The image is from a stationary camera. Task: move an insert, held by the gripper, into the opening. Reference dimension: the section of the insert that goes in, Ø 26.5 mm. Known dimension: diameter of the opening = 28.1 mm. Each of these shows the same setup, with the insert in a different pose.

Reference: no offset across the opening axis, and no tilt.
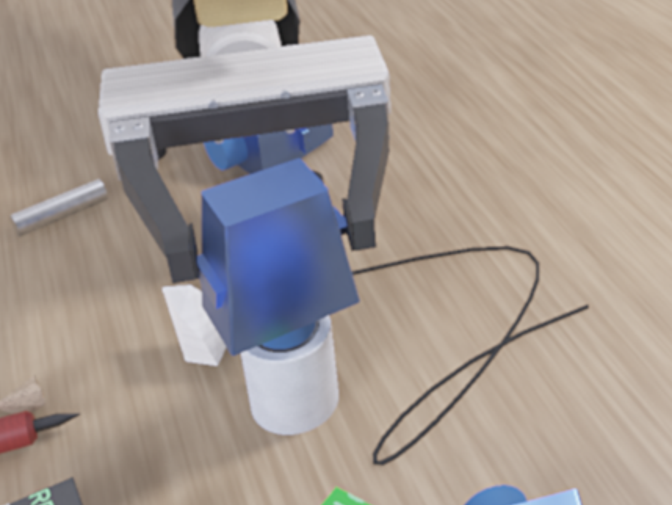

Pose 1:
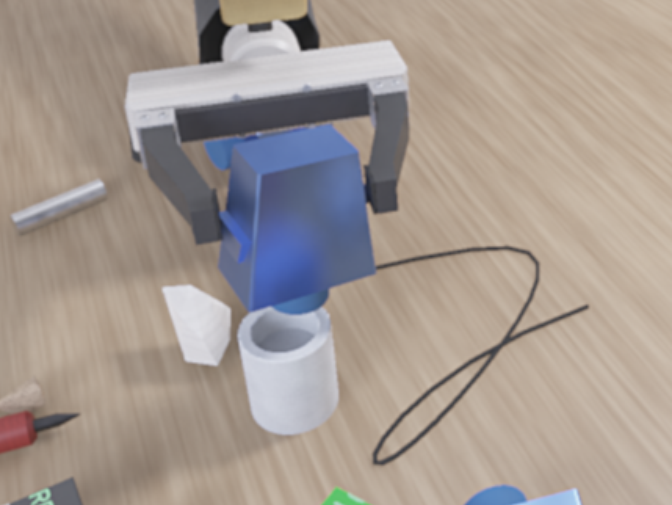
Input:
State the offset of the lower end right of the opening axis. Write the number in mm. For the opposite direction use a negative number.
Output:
+7

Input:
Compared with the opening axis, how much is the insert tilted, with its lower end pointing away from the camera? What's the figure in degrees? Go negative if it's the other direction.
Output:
-4
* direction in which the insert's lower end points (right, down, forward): [-0.07, 0.89, 0.45]

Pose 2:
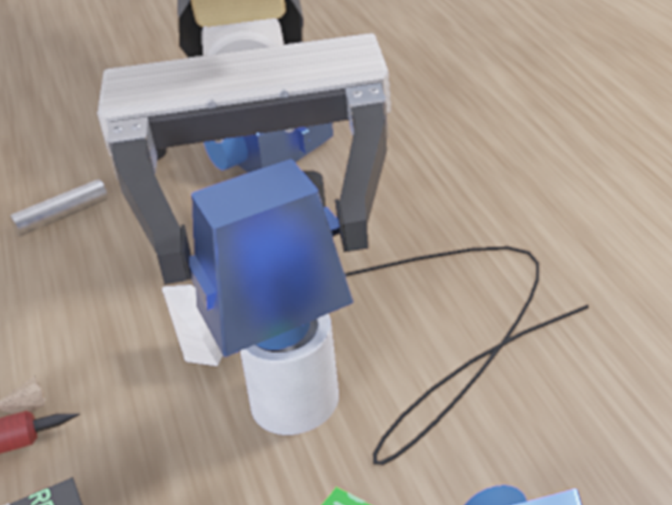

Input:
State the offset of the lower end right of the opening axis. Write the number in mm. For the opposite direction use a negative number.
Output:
-2

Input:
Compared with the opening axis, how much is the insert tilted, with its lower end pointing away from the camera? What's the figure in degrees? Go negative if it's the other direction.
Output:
0
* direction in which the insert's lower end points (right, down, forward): [0.02, 0.84, 0.54]

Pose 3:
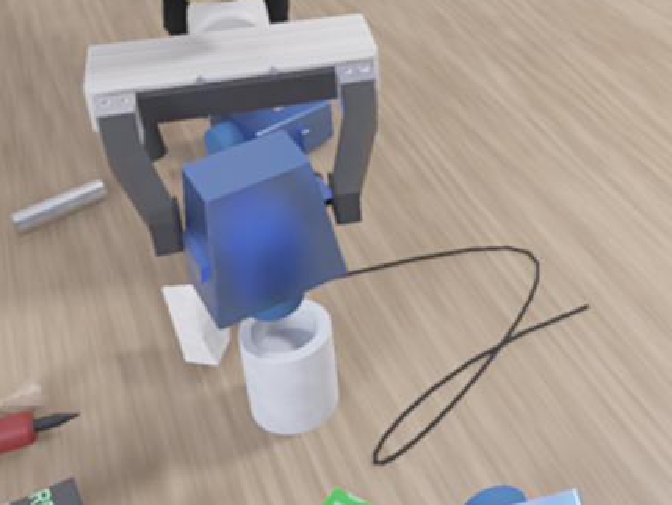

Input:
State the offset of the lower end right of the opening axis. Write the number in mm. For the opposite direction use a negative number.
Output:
-3

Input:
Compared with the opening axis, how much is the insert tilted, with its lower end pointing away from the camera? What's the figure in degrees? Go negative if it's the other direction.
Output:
+2
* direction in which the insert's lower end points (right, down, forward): [0.03, 0.82, 0.57]

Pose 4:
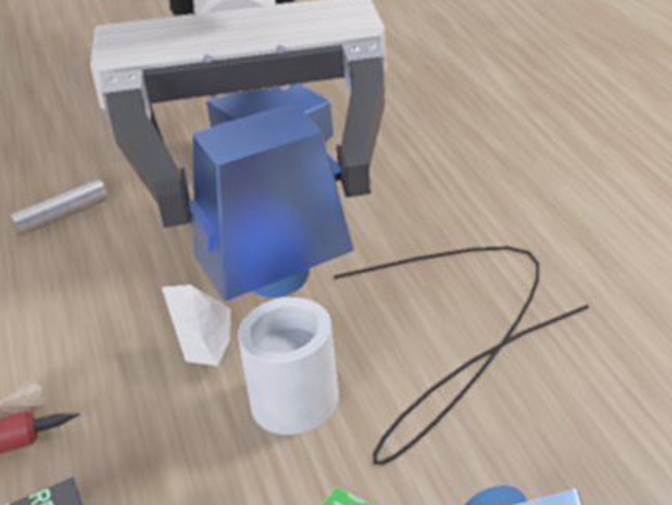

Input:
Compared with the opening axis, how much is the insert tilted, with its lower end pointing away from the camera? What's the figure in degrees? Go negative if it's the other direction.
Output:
0
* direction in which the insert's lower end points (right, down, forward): [0.00, 0.85, 0.53]

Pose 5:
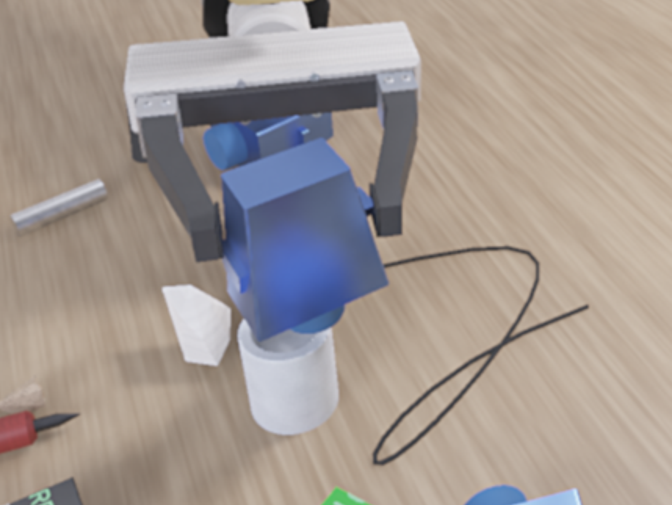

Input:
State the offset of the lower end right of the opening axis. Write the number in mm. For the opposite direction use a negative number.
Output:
+13

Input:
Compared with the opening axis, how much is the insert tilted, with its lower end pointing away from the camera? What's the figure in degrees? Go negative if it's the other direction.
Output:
0
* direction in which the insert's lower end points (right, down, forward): [0.06, 0.84, 0.54]

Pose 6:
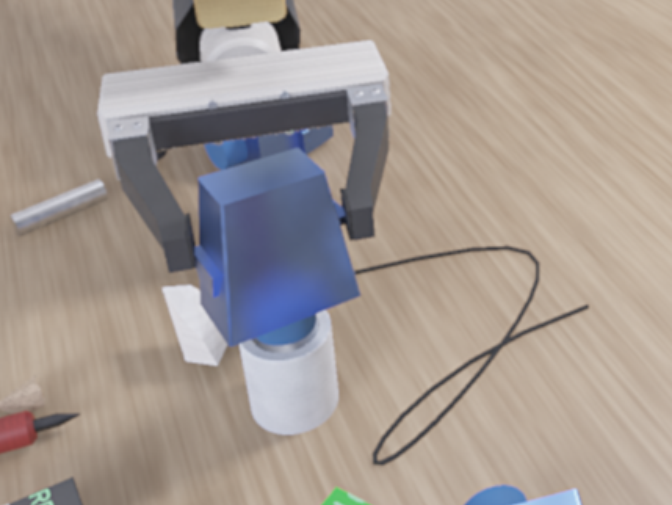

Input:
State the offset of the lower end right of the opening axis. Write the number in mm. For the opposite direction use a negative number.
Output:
0

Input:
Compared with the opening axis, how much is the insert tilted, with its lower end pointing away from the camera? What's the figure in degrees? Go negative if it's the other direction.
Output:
-7
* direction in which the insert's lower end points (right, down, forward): [0.04, 0.90, 0.44]

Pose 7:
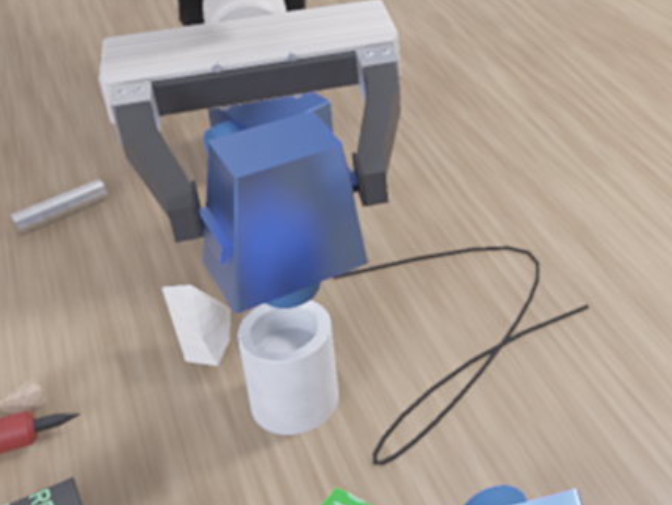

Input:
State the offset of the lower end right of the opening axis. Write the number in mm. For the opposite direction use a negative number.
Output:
+4

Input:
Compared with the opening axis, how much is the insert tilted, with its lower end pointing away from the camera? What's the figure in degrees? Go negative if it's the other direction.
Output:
+2
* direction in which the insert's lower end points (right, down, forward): [-0.04, 0.83, 0.56]
